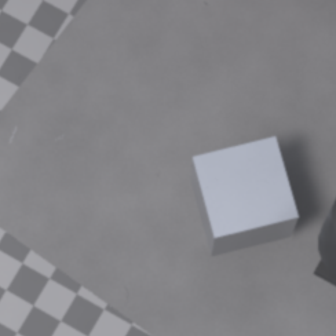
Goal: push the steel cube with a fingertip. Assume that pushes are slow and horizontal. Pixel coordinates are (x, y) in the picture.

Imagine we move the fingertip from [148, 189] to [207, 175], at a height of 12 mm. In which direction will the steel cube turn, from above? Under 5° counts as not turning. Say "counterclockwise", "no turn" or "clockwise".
clockwise
